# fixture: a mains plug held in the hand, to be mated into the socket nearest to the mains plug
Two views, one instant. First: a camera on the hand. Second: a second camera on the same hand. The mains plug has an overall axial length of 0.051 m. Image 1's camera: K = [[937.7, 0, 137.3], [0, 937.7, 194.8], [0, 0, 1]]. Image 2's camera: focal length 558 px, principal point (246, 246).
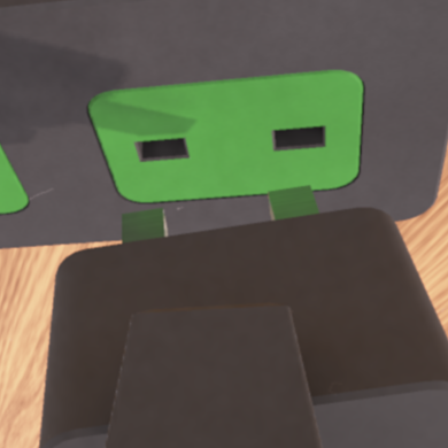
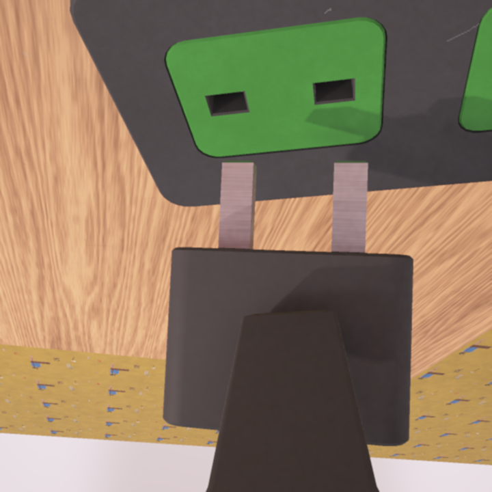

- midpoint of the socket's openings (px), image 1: (229, 144)
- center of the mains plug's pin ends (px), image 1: (216, 208)
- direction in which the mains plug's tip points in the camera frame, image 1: [-0.02, -0.53, 0.85]
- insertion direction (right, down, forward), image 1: [0.01, -0.86, 0.52]
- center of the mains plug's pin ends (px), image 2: (294, 162)
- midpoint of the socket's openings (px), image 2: (280, 98)
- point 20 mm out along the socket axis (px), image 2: (281, 175)
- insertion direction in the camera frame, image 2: [0.02, -0.86, 0.51]
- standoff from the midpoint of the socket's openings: 14.0 mm
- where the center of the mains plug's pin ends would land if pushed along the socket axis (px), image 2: (292, 110)
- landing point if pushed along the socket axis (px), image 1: (213, 132)
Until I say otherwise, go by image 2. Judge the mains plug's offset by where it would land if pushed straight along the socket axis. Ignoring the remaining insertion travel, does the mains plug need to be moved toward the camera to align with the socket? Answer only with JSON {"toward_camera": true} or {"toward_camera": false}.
{"toward_camera": true}
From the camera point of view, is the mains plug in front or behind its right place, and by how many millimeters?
Behind, 3.7 mm
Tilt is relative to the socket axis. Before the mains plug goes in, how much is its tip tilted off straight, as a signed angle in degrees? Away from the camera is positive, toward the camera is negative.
-26.8°
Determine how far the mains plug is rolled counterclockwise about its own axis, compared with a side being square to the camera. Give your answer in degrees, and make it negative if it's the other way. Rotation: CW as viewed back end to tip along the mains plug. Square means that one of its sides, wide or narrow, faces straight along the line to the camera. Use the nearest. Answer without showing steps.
6.1
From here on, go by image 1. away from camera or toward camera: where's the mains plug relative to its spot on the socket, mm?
toward camera, 3.7 mm
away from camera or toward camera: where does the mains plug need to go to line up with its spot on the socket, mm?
away from camera, 3.7 mm
